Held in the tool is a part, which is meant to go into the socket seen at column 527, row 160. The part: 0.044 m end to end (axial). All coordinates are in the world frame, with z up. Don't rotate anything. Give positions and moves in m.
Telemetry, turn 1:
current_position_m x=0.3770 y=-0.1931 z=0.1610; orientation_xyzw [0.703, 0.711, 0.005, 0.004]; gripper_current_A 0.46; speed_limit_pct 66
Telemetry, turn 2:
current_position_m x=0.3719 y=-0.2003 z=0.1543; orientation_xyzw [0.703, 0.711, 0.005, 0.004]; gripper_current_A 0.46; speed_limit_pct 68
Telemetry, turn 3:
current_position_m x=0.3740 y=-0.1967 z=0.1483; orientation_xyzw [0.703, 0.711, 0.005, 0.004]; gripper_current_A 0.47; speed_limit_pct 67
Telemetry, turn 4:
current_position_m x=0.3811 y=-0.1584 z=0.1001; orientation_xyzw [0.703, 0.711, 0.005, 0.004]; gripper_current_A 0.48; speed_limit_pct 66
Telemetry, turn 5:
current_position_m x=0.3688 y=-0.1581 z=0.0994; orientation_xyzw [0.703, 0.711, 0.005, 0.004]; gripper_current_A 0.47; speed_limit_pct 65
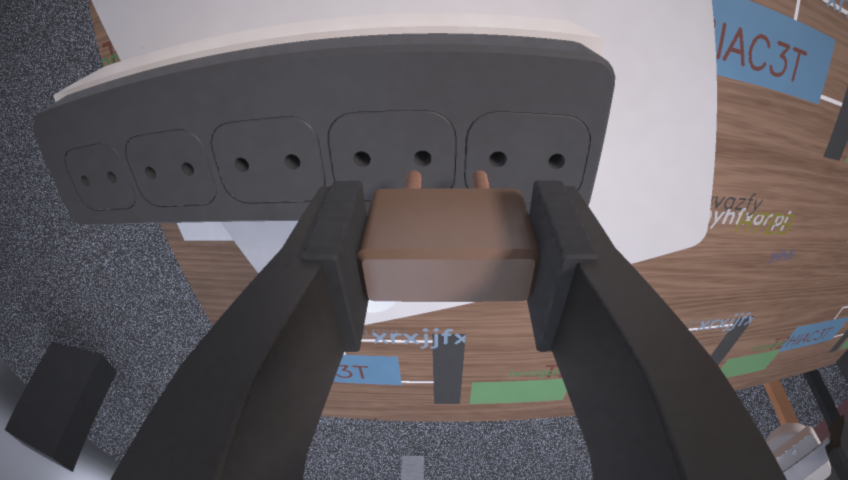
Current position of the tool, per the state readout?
x=0.3688 y=-0.1581 z=0.0994

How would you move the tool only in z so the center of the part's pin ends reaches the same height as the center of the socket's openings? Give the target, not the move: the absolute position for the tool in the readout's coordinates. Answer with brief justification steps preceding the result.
Now at x=0.3688 y=-0.1581 z=0.0994
Move by x=0.0000 y=0.0000 z=-0.0089
x: 0.3688 + 0.0000 = 0.3688
y: -0.1581 + 0.0000 = -0.1581
z: 0.0994 - 0.0089 = 0.0905
So: x=0.3688 y=-0.1581 z=0.0905

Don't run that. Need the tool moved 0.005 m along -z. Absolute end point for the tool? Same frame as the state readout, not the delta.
x=0.3688 y=-0.1581 z=0.0944
